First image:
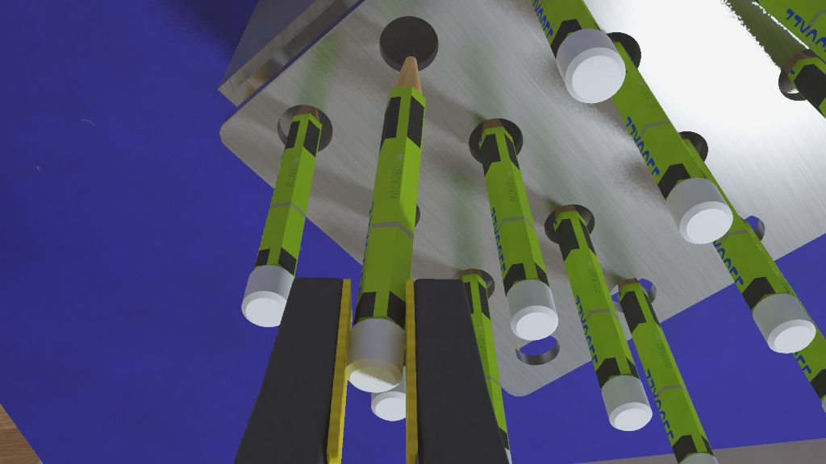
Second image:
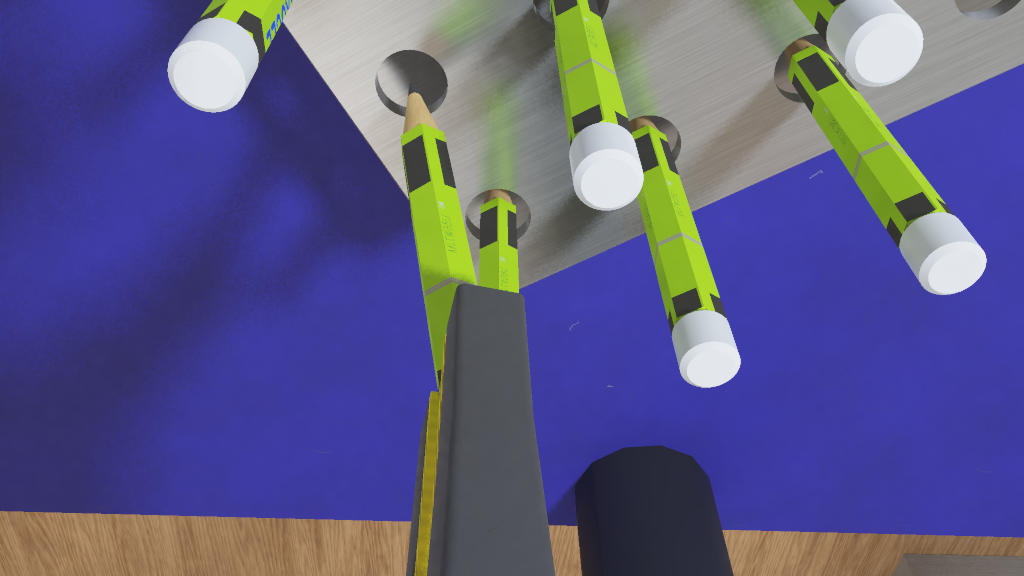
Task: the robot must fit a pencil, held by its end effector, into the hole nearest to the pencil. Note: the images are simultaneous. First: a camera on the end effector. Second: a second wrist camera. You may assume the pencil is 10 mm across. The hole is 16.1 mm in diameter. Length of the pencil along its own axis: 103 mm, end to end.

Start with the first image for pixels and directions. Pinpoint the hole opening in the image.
x=408, y=45
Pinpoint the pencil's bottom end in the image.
x=412, y=48
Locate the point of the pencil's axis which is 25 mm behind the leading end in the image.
x=405, y=104
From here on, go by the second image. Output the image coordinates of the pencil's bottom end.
x=412, y=84
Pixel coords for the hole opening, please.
x=411, y=84
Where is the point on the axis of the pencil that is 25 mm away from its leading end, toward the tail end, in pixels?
x=423, y=148
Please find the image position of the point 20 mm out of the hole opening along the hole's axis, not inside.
x=404, y=124
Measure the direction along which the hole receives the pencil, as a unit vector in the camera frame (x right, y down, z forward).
[-0.02, -0.59, 0.81]
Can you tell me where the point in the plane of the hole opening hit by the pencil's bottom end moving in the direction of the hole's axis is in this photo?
x=412, y=80
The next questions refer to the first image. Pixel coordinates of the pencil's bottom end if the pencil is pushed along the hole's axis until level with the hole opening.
x=412, y=45
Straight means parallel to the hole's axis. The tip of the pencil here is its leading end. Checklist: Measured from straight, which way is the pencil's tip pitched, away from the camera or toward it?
The tip is pitched 10° toward the camera.
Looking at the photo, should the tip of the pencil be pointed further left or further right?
It should be pointed further left.
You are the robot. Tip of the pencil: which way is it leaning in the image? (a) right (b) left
a
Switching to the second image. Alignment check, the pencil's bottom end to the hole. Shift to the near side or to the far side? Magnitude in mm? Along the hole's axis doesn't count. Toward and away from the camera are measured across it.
1 mm to the far side
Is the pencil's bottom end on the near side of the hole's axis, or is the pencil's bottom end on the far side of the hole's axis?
near side
